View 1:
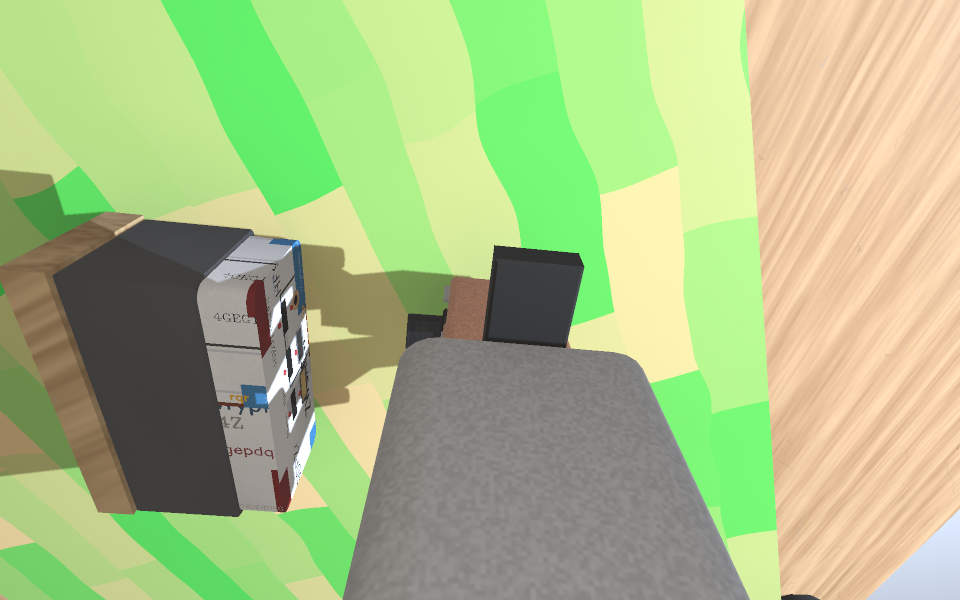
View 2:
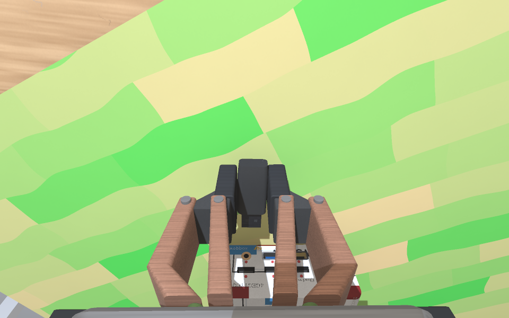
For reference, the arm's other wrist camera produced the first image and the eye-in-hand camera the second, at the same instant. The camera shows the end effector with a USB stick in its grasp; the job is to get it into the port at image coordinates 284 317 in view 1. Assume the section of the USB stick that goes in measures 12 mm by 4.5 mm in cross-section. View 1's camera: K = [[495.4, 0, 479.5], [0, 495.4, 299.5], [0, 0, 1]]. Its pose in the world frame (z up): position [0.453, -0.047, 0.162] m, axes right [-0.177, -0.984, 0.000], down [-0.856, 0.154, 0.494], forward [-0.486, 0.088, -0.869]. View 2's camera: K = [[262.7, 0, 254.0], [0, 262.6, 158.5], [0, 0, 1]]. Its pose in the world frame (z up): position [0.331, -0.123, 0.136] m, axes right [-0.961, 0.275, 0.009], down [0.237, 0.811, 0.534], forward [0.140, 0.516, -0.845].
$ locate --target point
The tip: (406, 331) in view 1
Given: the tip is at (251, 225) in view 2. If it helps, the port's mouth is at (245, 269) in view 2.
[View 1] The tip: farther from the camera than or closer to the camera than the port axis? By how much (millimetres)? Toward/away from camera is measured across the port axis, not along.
5.0 mm farther
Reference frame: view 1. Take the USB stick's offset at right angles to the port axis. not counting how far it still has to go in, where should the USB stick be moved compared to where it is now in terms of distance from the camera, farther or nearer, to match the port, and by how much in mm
nearer, 5.0 mm
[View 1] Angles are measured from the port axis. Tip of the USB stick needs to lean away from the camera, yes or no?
Yes
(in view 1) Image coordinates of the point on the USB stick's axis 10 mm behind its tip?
(435, 333)
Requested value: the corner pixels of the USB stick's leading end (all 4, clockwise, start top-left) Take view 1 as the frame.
(408, 312), (405, 341), (405, 349), (407, 319)
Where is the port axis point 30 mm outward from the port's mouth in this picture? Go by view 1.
(376, 325)
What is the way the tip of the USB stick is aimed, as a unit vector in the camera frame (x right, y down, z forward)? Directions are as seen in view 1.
[-0.99, -0.07, -0.14]
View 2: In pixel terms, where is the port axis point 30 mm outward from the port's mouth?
(245, 240)
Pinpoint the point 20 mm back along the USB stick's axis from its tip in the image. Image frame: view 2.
(252, 199)
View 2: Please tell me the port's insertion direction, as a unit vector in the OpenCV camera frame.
[0.00, 0.85, 0.53]
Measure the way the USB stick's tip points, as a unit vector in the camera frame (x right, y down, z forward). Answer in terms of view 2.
[-0.03, 0.89, 0.46]
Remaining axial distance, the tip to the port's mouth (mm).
39.8 mm
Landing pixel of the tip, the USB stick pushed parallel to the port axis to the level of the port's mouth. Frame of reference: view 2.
(251, 265)
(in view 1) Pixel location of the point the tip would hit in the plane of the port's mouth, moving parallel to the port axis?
(289, 321)
